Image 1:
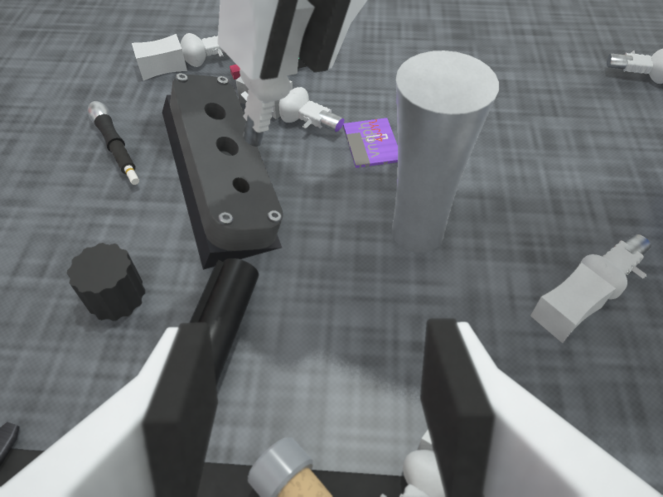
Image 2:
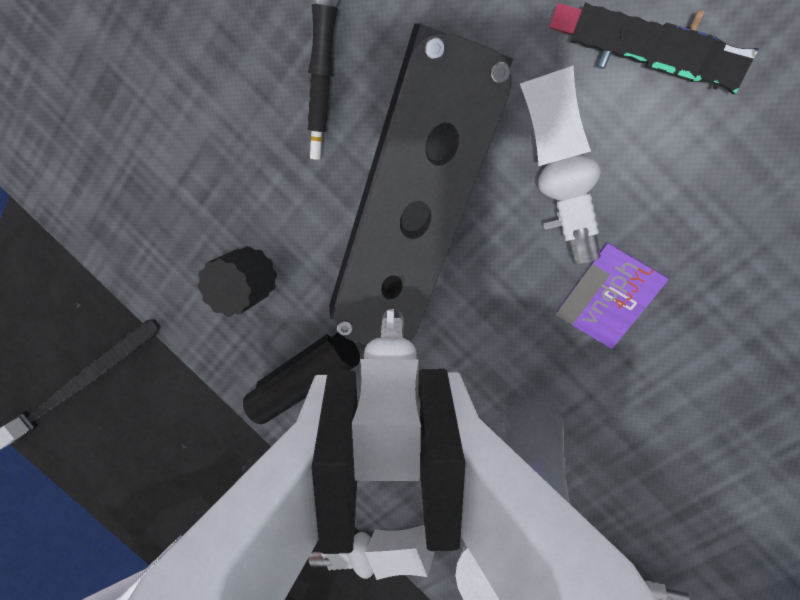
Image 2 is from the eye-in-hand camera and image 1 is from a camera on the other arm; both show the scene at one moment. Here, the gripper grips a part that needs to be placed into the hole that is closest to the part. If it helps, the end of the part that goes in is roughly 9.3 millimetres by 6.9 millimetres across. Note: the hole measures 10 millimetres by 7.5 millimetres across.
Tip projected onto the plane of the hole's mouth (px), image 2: (391, 287)
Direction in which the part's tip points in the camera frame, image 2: [0.01, -0.44, 0.90]

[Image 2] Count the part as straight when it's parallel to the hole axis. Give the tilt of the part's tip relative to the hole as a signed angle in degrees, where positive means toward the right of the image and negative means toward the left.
+2°
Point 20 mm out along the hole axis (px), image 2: (392, 312)

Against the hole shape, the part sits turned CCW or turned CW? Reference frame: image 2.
CCW

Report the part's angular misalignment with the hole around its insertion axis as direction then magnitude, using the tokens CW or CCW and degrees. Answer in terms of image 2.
CCW 18
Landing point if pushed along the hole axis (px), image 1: (241, 185)
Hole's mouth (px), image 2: (391, 287)
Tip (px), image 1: (252, 139)
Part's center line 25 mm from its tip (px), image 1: (263, 88)
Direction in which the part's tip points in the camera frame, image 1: [-0.27, 0.63, 0.73]
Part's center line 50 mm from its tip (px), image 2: (388, 420)

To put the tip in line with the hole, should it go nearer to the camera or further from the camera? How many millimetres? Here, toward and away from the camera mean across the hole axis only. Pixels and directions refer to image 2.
0.0 mm

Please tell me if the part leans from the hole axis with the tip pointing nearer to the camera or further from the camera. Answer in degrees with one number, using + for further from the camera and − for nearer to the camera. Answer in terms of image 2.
-1

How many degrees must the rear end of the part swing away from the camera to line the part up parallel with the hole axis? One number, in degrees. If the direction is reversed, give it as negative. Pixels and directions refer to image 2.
-1
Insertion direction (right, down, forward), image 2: [-0.03, -0.43, 0.90]
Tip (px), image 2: (392, 320)
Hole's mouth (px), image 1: (241, 185)
